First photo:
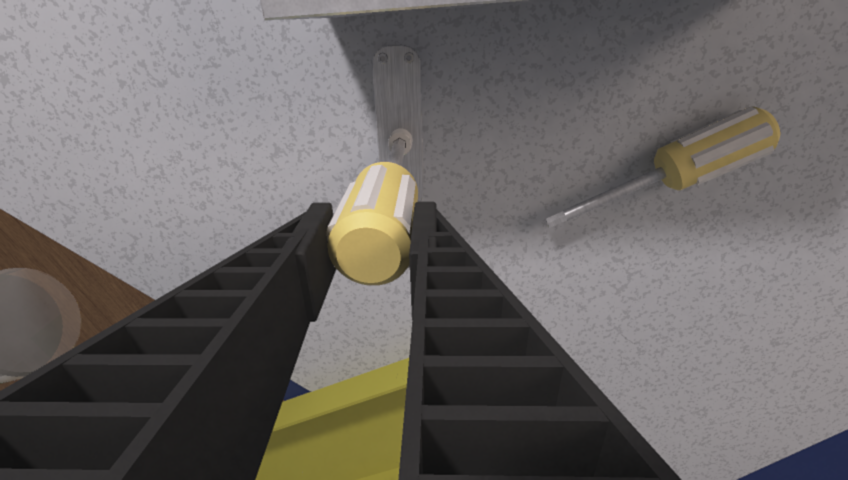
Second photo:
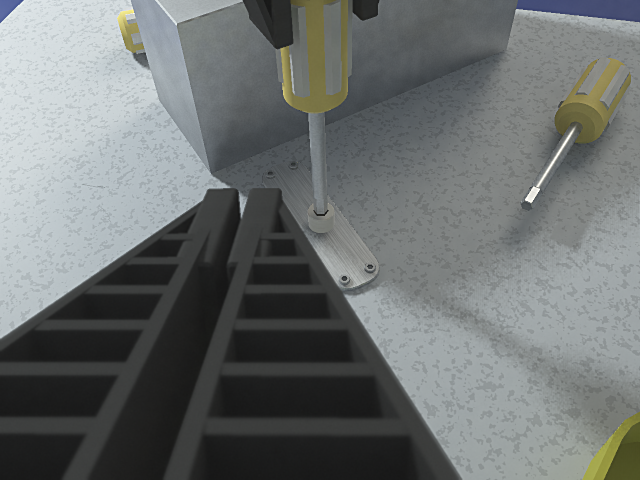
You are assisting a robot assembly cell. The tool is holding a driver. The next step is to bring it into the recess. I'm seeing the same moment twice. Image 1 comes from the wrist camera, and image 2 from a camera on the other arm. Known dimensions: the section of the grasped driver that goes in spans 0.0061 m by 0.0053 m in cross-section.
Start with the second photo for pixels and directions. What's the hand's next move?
It's lined up and straight, so guide it straight in.
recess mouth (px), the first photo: [399, 144]
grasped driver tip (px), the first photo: [399, 144]
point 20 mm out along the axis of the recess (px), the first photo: [396, 156]
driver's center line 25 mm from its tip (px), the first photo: [395, 159]
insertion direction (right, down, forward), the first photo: [0.03, -0.48, 0.88]
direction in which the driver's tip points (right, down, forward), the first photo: [0.03, -0.48, 0.88]
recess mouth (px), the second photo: [320, 210]
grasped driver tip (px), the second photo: [320, 210]
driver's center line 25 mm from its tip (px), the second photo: [318, 169]
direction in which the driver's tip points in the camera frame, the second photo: [0.03, 0.62, 0.78]
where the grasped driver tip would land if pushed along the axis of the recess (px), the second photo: [320, 210]
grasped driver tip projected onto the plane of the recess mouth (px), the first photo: [399, 144]
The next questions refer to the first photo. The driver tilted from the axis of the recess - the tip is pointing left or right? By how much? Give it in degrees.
0°
